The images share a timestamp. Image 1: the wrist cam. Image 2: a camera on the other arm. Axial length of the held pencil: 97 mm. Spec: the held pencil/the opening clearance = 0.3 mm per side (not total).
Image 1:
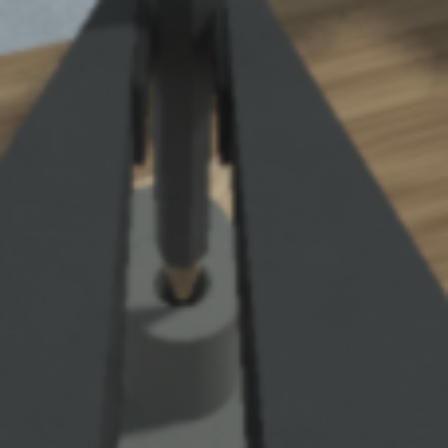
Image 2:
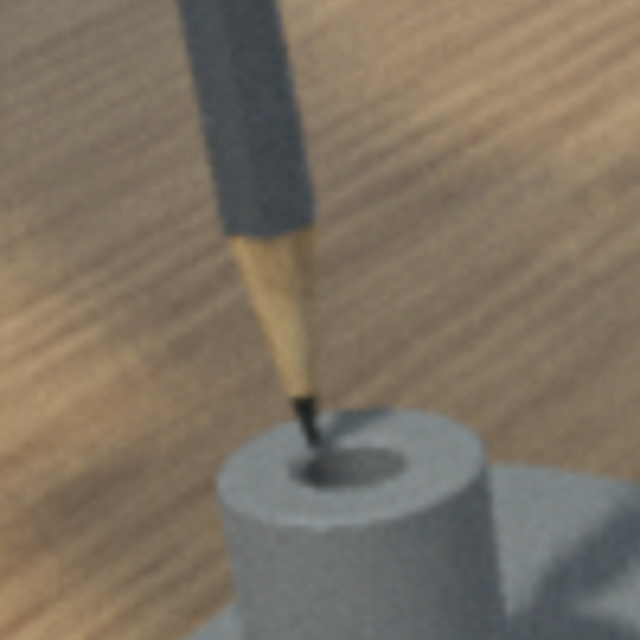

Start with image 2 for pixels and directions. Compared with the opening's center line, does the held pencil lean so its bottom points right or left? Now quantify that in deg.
Right, 2 deg
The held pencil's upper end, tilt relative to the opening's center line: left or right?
Left
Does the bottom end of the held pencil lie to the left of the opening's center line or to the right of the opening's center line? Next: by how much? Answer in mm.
Left, 2.6 mm
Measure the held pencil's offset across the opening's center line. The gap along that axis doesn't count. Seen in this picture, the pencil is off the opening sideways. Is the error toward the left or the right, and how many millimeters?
Toward the left, 2.6 mm
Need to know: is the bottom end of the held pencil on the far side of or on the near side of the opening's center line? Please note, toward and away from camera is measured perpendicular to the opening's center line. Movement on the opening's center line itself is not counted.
Far side
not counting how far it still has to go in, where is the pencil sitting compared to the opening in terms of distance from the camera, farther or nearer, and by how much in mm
farther, 3.3 mm
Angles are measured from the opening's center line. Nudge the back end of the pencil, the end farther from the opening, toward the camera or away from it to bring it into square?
Toward the camera
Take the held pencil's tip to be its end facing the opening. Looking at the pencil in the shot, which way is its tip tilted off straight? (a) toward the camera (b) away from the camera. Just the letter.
a
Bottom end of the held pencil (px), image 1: x=182, y=305
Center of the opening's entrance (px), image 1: x=180, y=282
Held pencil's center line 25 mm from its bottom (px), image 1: x=182, y=219
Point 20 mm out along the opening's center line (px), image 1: x=180, y=204
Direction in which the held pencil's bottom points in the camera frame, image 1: [0.00, 0.64, 0.77]
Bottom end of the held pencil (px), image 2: x=313, y=445
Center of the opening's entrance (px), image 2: x=351, y=461
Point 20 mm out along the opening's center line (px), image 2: x=315, y=208
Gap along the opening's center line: 0.2 mm
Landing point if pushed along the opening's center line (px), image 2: x=313, y=447
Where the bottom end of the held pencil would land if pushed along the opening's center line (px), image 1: x=182, y=306
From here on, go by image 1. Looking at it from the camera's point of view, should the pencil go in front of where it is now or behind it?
behind
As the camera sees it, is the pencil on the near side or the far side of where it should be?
the near side
